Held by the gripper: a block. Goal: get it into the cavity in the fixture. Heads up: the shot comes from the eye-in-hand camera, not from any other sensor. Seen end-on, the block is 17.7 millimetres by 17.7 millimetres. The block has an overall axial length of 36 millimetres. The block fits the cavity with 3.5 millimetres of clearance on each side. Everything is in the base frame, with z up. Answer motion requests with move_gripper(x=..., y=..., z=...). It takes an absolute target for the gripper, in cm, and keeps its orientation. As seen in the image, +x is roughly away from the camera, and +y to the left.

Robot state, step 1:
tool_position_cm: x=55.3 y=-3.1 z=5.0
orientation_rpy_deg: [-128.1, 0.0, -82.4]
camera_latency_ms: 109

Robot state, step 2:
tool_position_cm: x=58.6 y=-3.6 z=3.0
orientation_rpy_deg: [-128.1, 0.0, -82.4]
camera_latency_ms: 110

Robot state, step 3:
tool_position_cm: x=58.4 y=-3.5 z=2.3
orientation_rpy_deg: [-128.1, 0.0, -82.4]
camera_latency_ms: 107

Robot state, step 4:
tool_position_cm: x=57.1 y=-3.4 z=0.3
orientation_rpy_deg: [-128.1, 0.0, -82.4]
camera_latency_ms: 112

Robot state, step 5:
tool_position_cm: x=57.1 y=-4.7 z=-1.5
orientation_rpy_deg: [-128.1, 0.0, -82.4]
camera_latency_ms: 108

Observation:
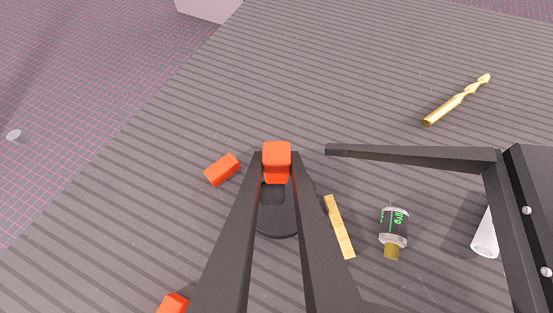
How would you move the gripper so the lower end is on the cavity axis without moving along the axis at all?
move_gripper(x=57.0, y=-4.3, z=-1.5)
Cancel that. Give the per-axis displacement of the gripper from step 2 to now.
x=-1.5 y=-1.1 z=-4.5
